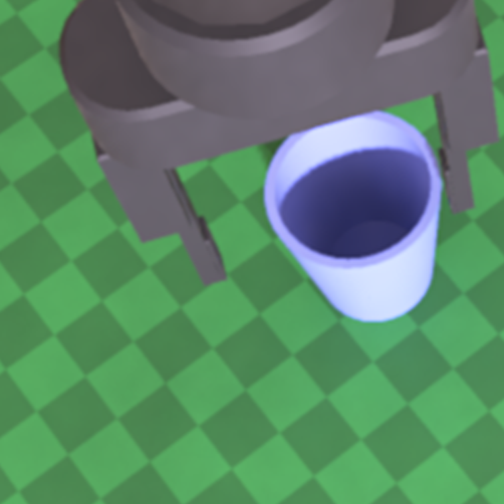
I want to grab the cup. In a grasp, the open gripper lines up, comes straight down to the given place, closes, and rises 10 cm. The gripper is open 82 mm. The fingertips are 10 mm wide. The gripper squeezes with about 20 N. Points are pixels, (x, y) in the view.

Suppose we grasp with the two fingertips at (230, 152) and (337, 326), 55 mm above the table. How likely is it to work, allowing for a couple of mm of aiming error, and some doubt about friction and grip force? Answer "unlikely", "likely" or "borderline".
unlikely
